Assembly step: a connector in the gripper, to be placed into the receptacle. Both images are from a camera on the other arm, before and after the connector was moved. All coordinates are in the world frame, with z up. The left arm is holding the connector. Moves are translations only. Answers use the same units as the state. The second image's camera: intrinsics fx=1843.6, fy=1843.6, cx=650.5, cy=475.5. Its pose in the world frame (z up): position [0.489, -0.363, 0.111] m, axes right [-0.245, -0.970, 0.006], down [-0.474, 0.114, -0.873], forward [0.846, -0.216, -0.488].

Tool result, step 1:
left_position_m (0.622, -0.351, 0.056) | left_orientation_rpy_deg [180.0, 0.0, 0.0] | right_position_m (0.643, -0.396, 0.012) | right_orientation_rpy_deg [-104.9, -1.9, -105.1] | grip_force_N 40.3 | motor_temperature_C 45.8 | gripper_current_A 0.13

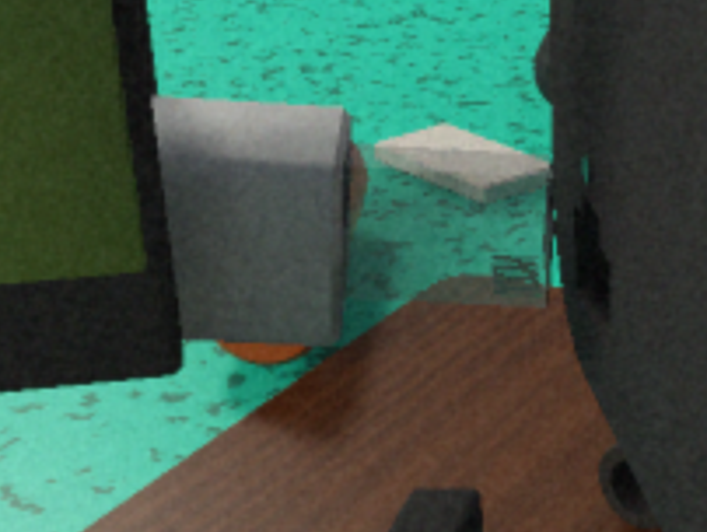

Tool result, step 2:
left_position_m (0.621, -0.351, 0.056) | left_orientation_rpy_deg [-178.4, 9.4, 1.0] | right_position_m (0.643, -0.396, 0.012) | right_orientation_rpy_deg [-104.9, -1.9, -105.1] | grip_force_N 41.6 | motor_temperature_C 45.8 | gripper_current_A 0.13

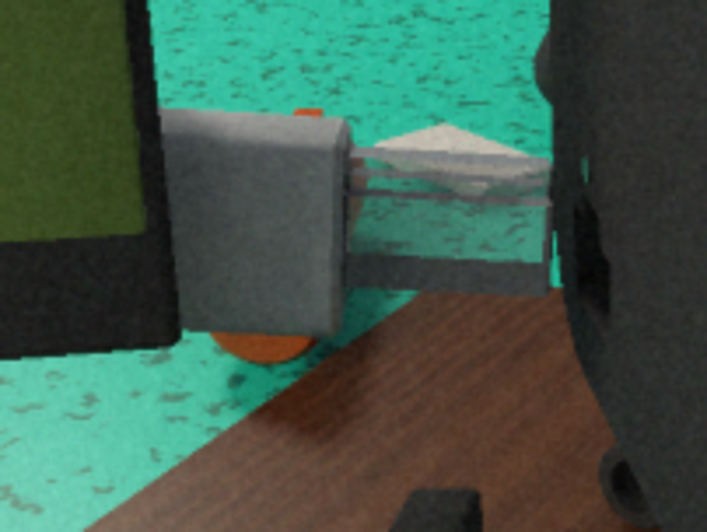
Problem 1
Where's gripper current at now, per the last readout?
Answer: 0.13 A
